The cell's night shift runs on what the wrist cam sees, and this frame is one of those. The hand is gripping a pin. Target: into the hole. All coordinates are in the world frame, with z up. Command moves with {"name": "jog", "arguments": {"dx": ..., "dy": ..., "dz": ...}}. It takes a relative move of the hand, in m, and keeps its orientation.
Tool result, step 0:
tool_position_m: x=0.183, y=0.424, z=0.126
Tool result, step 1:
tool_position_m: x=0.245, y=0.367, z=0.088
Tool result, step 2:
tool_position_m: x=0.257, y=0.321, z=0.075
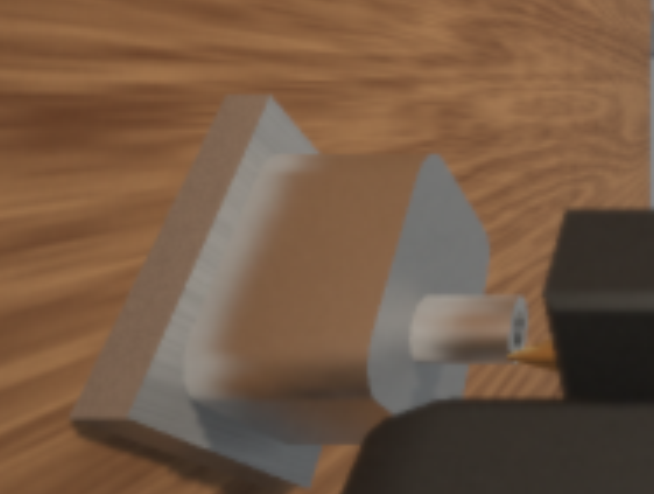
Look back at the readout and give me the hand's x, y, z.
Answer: x=0.257, y=0.321, z=0.075
